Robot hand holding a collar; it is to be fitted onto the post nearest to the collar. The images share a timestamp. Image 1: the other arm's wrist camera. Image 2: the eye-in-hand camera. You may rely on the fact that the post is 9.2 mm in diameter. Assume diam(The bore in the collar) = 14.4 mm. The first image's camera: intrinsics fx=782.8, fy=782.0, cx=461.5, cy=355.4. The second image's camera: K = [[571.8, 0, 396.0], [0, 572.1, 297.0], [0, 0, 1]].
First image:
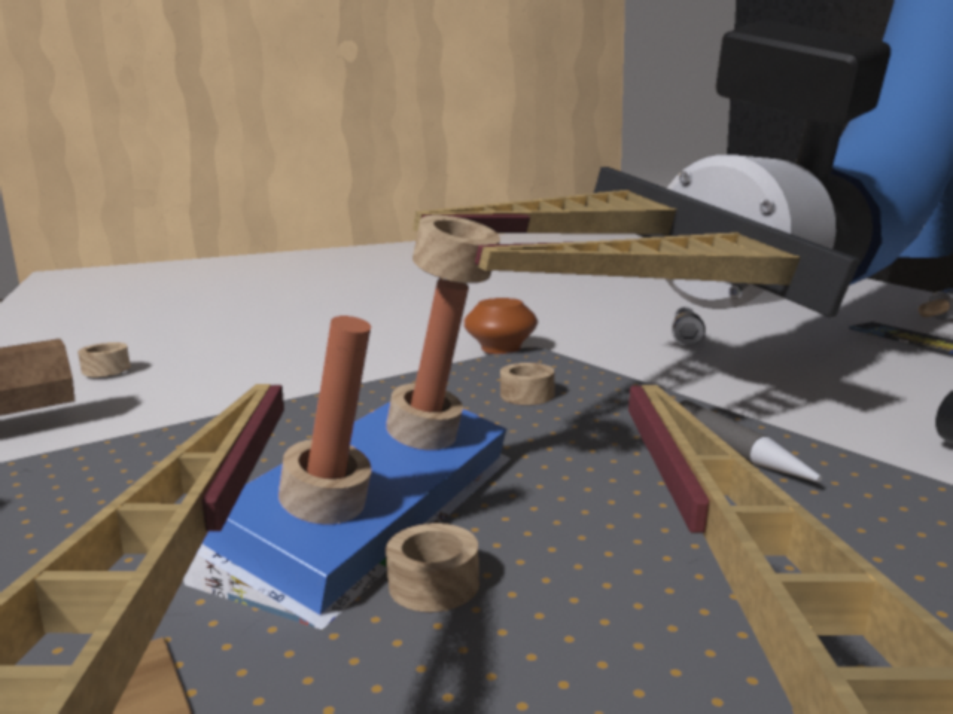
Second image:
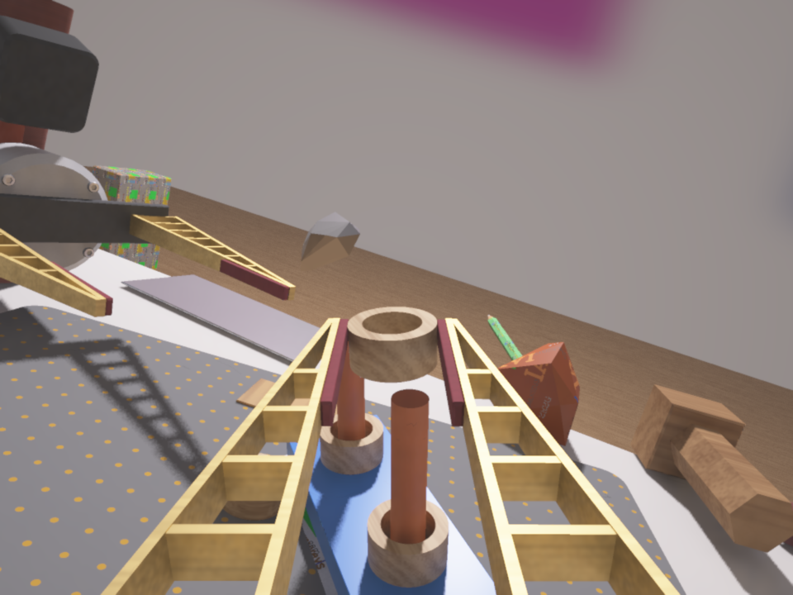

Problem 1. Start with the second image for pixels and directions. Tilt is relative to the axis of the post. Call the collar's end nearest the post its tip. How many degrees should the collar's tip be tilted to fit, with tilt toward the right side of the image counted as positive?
-2°
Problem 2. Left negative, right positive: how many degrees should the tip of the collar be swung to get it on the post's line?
-2°
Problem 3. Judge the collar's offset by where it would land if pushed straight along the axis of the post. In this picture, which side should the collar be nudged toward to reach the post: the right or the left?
It should be nudged toward the right.
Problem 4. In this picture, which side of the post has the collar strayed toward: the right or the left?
It has strayed toward the left.
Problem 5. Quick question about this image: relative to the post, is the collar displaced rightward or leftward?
It's displaced leftward.
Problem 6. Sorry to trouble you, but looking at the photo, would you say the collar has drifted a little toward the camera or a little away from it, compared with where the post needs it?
away
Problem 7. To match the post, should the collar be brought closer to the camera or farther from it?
Closer
